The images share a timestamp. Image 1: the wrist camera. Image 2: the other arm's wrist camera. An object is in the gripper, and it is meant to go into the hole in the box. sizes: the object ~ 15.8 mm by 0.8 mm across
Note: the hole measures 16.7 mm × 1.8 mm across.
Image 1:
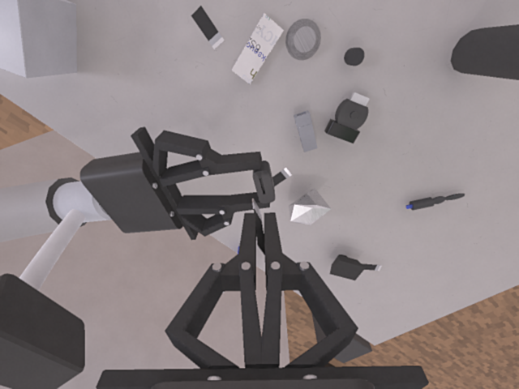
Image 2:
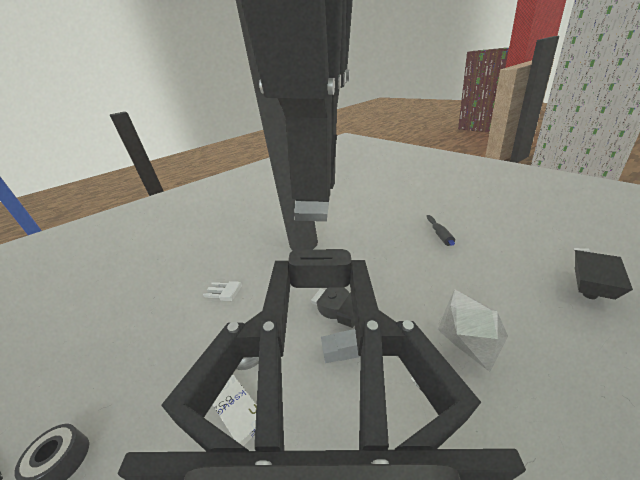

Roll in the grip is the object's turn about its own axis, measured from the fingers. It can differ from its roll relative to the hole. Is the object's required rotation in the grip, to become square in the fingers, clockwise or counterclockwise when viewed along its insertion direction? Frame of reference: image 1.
Clockwise
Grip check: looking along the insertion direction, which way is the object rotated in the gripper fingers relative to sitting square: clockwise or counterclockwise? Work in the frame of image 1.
Counterclockwise
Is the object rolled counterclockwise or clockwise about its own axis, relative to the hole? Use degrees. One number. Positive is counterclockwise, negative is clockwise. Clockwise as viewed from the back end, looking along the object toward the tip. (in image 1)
9.6
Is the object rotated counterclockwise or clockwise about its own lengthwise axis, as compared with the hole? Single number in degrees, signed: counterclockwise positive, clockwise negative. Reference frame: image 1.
9.6
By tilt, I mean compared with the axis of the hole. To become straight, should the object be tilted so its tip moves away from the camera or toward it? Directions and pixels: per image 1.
It should be tilted so its tip moves away from the camera.
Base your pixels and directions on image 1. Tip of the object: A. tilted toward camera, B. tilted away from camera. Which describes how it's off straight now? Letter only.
A
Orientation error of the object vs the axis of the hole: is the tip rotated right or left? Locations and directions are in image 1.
left
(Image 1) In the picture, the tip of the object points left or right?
left
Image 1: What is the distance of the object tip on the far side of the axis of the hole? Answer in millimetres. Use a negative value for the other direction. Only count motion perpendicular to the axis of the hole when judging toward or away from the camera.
-1.6
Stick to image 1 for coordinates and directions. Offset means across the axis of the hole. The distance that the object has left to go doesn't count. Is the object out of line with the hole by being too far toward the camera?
Yes
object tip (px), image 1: [256, 205]
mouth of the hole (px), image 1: [262, 186]
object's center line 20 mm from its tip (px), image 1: [259, 226]
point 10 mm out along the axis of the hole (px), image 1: [262, 194]
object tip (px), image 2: [310, 220]
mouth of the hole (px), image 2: [316, 258]
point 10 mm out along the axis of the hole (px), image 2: [316, 242]
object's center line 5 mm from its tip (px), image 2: [311, 211]
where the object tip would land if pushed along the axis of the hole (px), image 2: [311, 262]
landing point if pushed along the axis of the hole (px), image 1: [256, 185]
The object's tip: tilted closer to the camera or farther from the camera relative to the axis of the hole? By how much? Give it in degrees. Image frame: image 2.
3.8° closer
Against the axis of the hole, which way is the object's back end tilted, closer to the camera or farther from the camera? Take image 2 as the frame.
farther
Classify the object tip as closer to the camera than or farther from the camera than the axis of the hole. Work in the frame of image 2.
closer
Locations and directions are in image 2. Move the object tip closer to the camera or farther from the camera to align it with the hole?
farther
